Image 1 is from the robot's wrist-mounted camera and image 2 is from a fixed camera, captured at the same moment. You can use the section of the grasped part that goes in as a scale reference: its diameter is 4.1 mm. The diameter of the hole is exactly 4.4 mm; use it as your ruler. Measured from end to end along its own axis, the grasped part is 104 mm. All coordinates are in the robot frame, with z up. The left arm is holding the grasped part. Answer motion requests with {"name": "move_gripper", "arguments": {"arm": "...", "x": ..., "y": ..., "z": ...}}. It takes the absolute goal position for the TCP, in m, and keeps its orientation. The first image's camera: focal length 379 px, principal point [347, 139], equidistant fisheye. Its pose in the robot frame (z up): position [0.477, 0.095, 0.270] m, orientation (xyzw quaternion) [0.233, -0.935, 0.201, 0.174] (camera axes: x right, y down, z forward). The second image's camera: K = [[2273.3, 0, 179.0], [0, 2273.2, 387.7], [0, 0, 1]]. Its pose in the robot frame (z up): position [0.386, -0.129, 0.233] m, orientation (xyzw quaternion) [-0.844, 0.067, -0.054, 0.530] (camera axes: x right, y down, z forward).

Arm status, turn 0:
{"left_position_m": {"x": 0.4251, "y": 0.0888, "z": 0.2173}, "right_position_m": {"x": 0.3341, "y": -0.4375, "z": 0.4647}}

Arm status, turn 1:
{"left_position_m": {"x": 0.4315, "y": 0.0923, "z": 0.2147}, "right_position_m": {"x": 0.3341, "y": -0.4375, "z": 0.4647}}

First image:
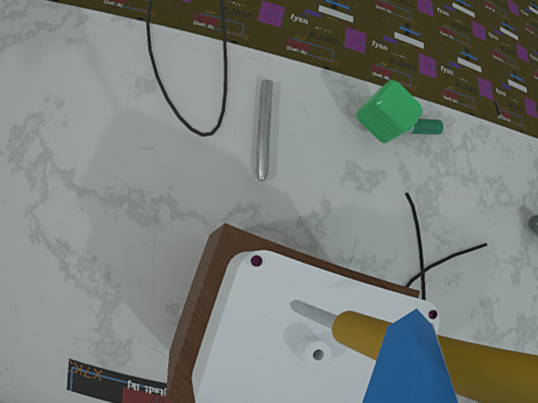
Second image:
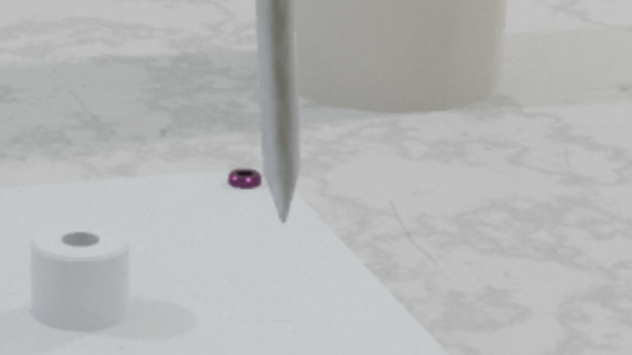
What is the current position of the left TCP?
{"x": 0.4315, "y": 0.0923, "z": 0.2147}
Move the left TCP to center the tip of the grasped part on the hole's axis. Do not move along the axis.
{"name": "move_gripper", "arguments": {"arm": "left", "x": 0.4114, "y": 0.1064, "z": 0.2147}}
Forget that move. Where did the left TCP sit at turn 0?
{"x": 0.4251, "y": 0.0888, "z": 0.2173}
